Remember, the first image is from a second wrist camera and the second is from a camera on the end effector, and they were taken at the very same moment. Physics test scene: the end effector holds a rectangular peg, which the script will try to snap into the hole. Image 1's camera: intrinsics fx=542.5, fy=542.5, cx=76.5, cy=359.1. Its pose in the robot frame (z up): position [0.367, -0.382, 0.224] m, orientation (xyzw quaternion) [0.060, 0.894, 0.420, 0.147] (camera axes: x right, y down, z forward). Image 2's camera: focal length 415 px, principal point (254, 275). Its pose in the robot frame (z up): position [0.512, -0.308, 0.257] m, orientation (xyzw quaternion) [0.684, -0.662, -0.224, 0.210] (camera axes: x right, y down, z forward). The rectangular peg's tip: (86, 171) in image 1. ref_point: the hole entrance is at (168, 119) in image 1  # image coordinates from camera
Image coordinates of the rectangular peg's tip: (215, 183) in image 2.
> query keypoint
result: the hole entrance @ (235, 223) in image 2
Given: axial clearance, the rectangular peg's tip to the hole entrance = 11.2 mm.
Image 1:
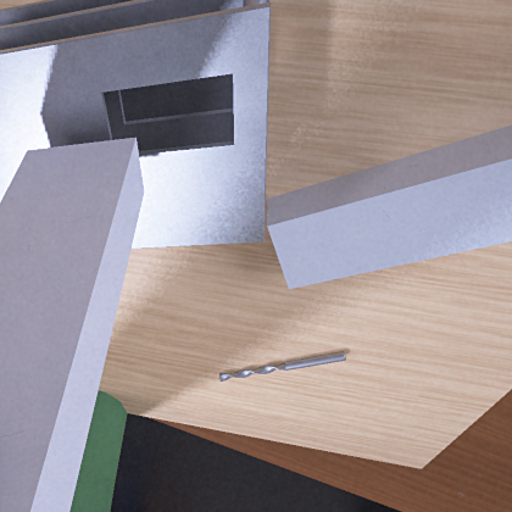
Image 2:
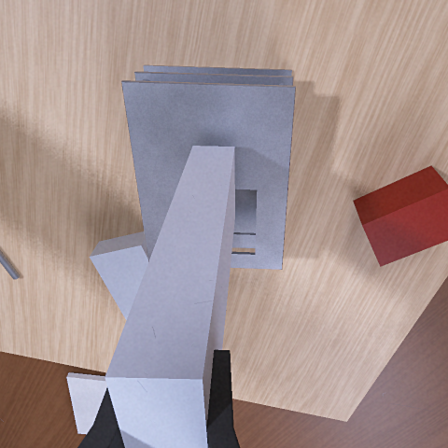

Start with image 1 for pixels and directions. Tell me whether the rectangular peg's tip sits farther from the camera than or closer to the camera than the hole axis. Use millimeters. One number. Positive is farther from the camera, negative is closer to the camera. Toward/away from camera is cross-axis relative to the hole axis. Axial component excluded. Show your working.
Image 1: tip at (86, 171), hole at (168, 119)
Image 2: tip at (215, 183), hole at (235, 223)
Let g be the gap along the axis, d the offset away from image 1's camera, and s the offset to the right in image 1
s ≈ -22.0 mm
In image 1 it looks 21.3 mm out along the axis: 0.46 g + 0.88 d + 0.1 s = 21.3
In image 2 it looks -18.6 mm out along the axis: 0.48 g - 0.27 d + 0.83 s = -18.6
Solving: g = 11.1 mm, d = 20.9 mm
Final answer: 20.9
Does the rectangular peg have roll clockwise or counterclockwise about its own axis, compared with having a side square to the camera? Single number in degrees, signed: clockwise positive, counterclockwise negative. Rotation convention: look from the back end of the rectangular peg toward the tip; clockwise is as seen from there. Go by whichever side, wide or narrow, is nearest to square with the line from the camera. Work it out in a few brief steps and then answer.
Across its tip, its midline runs from (35, 176) to (140, 165)
Square to the camera, that would run from (34, 150) to (136, 191)
So it's rolled about 31° counterclockwise
Final answer: -31
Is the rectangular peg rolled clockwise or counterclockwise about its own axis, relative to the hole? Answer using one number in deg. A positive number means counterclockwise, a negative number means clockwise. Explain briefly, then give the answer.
Across its tip, its midline runs from (35, 176) to (140, 165)
Matched to the hole, that would run from (35, 176) to (140, 165)
So it's rolled about 0°
Final answer: 0
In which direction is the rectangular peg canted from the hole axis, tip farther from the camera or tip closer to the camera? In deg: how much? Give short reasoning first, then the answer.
If it were straight, the rectangular peg would be seen about 34° from end-on
It's seen about 33° from end-on
Its back end leans 34 - 33 = 1° closer to the camera, so its tip points farther from the camera
Final answer: 1° farther
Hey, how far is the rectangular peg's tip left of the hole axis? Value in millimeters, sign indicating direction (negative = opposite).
22.0
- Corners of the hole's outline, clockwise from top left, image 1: (101, 92), (232, 73), (234, 144), (114, 157)
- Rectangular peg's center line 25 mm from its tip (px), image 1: (71, 212)
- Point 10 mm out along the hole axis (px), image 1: (165, 134)
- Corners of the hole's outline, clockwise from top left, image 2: (213, 188), (256, 189), (255, 254), (216, 253)
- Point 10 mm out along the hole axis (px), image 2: (234, 231)
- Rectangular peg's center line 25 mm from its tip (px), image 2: (210, 205)
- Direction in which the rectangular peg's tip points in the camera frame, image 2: [0.01, -0.59, 0.81]
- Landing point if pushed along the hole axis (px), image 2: (217, 175)
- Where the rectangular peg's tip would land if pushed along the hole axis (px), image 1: (92, 154)
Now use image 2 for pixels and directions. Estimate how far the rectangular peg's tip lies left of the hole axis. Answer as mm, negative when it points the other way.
14.8
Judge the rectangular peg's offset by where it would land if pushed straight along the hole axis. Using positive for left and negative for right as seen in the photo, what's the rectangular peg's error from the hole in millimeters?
+14.8 mm
